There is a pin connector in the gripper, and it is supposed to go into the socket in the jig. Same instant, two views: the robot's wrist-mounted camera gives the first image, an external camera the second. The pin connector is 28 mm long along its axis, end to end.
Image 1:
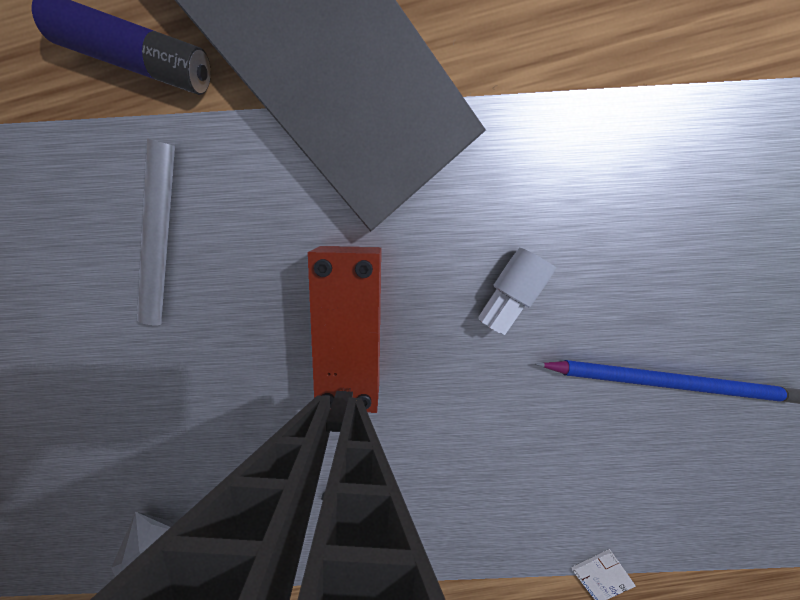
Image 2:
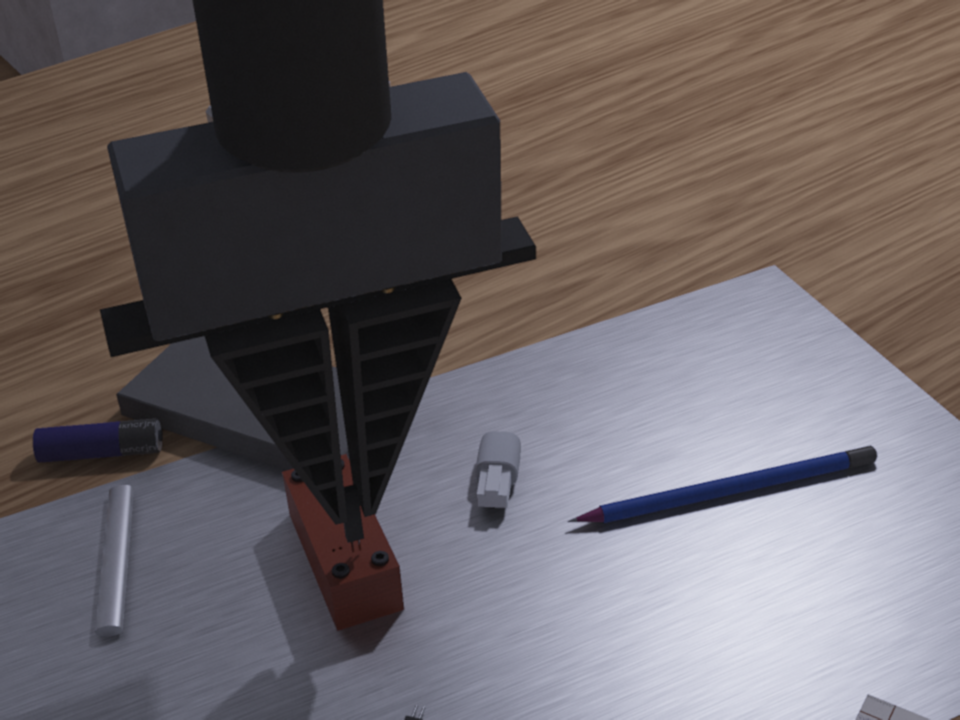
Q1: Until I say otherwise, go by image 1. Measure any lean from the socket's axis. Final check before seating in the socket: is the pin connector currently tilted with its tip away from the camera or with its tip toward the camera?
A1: It is tilted with its tip 5° away from the camera.
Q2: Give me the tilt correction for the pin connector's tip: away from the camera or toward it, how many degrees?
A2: Toward the camera, 5°
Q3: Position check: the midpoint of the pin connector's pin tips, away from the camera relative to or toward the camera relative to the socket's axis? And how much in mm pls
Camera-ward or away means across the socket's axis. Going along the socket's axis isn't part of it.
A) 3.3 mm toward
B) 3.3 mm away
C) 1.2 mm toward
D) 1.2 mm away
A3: B
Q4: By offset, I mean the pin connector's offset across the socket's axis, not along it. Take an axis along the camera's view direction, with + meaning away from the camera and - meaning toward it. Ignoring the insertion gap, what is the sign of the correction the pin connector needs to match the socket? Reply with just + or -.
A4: -
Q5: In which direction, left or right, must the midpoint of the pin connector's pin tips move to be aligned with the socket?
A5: left
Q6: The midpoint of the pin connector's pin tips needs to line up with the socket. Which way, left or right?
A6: left
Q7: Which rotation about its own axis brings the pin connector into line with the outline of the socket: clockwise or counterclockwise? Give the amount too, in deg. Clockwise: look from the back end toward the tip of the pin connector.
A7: Unclear from this view: somewhere between 5 degrees clockwise and 25 degrees counterclockwise. A closer look or another angle would help.
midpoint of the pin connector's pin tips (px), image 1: (346, 388)
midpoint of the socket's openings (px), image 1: (331, 374)
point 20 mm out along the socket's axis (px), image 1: (321, 402)
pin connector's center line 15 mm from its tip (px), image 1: (341, 407)
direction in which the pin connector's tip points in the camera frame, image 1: [-0.01, -0.18, 0.98]
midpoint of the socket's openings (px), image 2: (337, 549)
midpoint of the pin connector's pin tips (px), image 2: (356, 550)
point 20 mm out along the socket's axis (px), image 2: (331, 508)
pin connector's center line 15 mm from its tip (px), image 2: (352, 517)
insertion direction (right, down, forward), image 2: [0.04, 0.79, 0.61]
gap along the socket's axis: 1.7 mm
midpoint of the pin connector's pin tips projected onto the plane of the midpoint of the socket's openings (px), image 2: (357, 554)
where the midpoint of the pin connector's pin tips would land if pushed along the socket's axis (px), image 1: (347, 386)
